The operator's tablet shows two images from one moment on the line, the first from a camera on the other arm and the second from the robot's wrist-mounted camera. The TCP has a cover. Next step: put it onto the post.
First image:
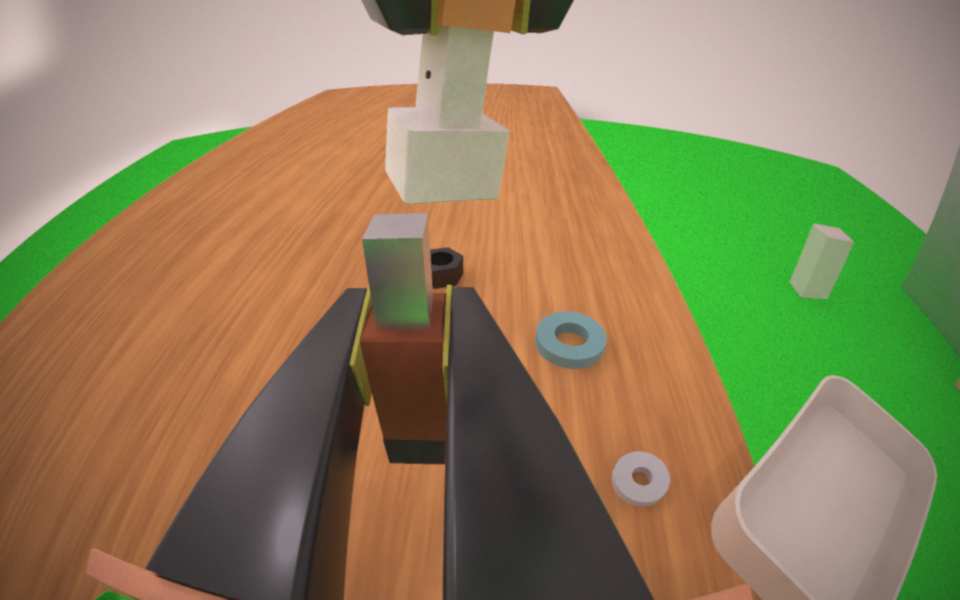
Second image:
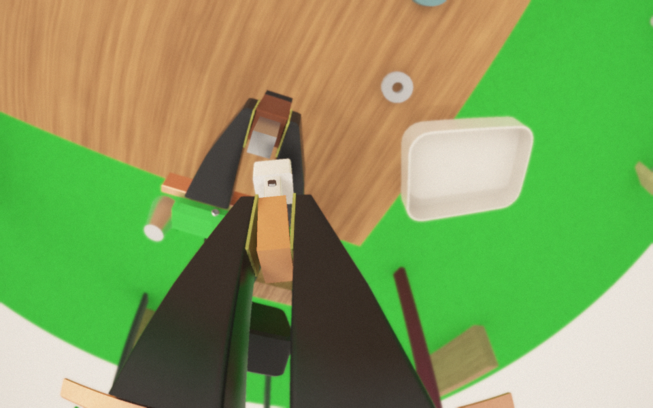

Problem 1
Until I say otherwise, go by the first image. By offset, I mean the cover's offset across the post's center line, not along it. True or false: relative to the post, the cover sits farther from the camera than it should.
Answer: False
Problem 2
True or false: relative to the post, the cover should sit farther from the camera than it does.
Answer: True
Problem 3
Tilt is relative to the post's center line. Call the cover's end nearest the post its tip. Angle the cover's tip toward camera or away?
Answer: toward
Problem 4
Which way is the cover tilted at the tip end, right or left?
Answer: Left
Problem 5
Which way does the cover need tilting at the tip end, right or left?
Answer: Right
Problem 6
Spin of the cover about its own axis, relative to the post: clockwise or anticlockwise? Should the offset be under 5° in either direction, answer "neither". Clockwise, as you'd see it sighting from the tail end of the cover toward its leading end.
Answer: Anticlockwise
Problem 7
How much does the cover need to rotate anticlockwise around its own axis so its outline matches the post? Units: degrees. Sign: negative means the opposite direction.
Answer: -22
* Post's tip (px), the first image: (396, 225)
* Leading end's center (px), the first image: (439, 183)
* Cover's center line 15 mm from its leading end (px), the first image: (448, 89)
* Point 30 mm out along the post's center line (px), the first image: (385, 58)
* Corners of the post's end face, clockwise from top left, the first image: (374, 214), (428, 213), (422, 237), (361, 239)
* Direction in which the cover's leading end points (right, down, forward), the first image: [-0.13, 0.79, 0.60]
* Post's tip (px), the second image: (261, 144)
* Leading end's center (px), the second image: (273, 175)
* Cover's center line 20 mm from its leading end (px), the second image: (274, 205)
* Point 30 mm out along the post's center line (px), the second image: (249, 179)
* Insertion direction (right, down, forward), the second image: [-0.08, -0.58, 0.81]
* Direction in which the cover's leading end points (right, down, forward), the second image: [-0.17, -0.63, 0.75]
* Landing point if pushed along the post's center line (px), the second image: (276, 164)
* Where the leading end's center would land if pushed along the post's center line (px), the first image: (441, 241)
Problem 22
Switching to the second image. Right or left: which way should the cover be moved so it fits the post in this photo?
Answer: left
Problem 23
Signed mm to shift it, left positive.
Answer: 8.4 mm
